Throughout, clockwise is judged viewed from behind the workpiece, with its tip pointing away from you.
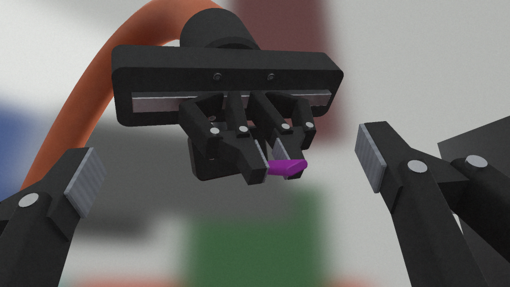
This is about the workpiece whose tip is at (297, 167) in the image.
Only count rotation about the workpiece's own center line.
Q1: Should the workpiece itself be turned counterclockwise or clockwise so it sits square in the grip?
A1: Counterclockwise
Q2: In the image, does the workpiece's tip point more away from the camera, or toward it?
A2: Toward
